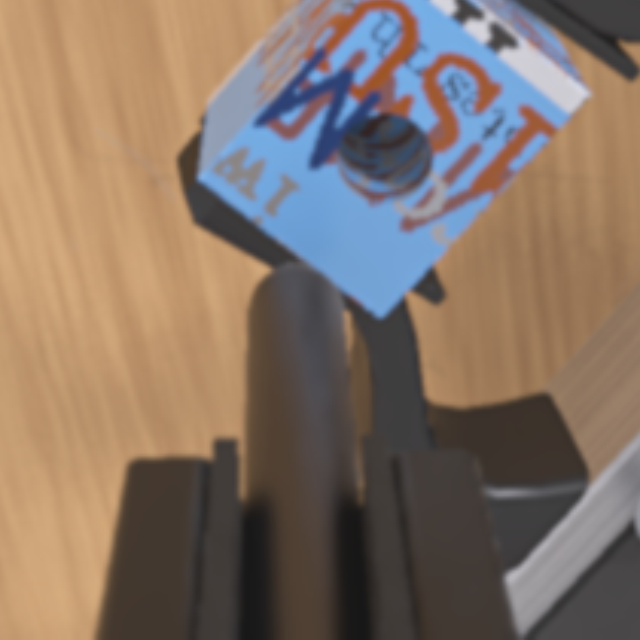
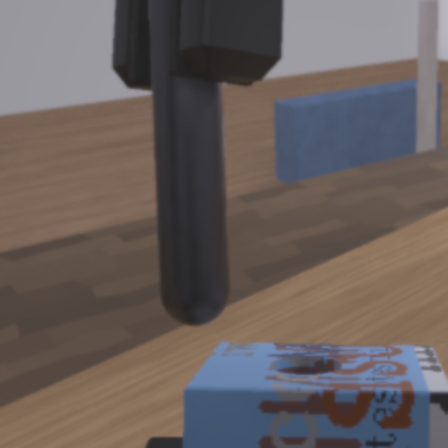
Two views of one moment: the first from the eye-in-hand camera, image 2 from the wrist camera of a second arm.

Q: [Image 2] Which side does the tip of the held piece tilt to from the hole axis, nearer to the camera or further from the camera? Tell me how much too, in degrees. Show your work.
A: Tip at (196, 324)
20 mm back along its center line: (188, 113)
If it were straight, that would be at (198, 113)
The difference has a component of 0.8 px nearer to the camera
At about 1.16 px/mm, that's 0.8 / 1.16 = 0.7 mm
Its back end leans asin(0.7 / 20) = 2° that way, so its tip points further from the camera
=> 2° further

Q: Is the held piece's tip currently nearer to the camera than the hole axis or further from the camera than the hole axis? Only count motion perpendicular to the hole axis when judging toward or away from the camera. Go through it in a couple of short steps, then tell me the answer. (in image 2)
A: Image 2: tip at (196, 324), hole at (305, 365)
Image 1: tip at (295, 288), hole at (385, 158)
Let g be the gap along the axis, d the offset away from image 2's camera, and s the offset to the right in image 2
s ≈ -10.3 mm
In image 2 it looks 3.6 mm out along the axis: 0.97 g + 0.24 d + 0.02 s = 3.6
In image 1 it looks -7.8 mm across the axis (right is positive): -0.73 d + 0.68 s = -7.8
Solving: g = 3.7 mm, d = 1.1 mm
=> further

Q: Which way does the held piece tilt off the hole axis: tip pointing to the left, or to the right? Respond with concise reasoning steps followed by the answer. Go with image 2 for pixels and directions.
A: Tip at (196, 324)
20 mm back along its center line: (188, 113)
If it were straight, that would be at (198, 113)
The difference has a component of 10.0 px to the left
At about 10.66 px/mm, that's 10.0 / 10.66 = 0.9 mm
Its back end leans asin(0.9 / 20) = 3° that way, so its tip points to the right
=> right

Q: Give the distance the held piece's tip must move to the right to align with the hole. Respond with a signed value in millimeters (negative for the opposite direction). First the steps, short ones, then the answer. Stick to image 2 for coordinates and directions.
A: Tip at (196, 324), hole at (305, 365)
Gap along the axis ≈ 3.7 mm
Pushed straight in, it lands at (196, 364)
Its miss has a component of 109.4 px to the left
Scale that way ≈ 10.68 px/mm
Offset = 109.4 / 10.68 = 10.2 mm
=> +10.2
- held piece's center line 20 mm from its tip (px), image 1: (300, 476)
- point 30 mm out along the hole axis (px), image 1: (428, 391)
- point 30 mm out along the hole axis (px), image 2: (307, 47)
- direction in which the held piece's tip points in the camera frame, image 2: [0.04, 1.00, 0.00]
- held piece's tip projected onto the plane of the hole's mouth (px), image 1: (294, 263)

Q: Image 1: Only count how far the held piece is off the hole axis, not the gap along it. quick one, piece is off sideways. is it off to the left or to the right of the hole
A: to the left

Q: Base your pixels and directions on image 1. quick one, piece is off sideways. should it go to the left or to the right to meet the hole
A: to the right
